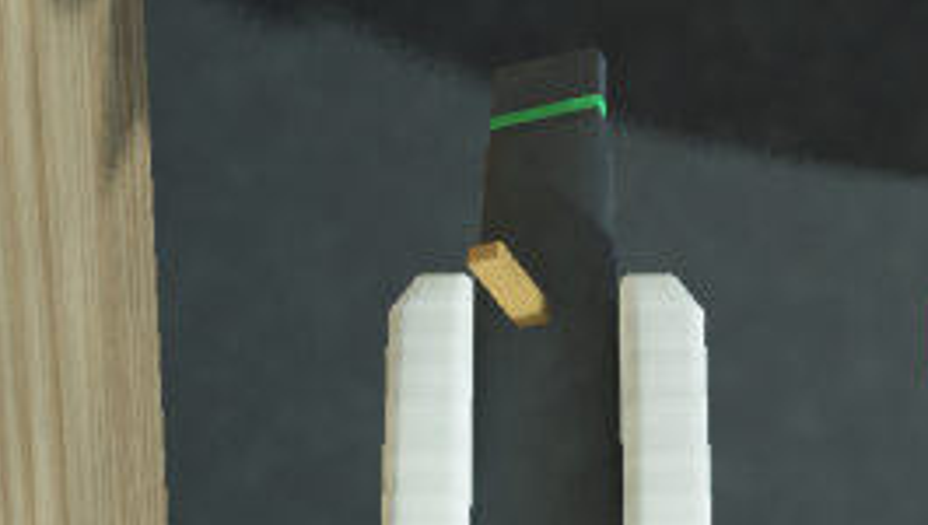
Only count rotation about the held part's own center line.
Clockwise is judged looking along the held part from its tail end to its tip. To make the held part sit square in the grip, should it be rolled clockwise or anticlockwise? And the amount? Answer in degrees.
22° clockwise

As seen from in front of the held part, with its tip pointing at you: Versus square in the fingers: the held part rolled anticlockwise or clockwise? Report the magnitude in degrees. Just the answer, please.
22° clockwise

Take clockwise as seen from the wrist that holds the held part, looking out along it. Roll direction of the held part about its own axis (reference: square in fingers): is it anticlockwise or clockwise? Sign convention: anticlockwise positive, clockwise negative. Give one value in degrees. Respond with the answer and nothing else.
22

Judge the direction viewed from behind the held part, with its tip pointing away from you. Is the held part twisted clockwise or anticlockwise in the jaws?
anticlockwise
